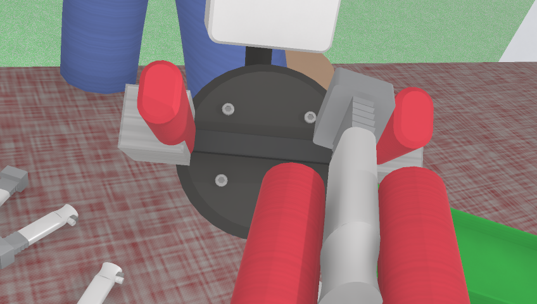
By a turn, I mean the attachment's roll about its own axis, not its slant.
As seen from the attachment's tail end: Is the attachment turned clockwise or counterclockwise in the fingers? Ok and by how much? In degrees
Clockwise, 19°
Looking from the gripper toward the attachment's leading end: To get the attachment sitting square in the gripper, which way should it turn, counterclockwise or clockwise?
Counterclockwise
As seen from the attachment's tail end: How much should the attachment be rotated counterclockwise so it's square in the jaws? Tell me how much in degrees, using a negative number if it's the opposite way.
19
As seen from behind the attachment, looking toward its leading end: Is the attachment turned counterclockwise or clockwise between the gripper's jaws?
Clockwise
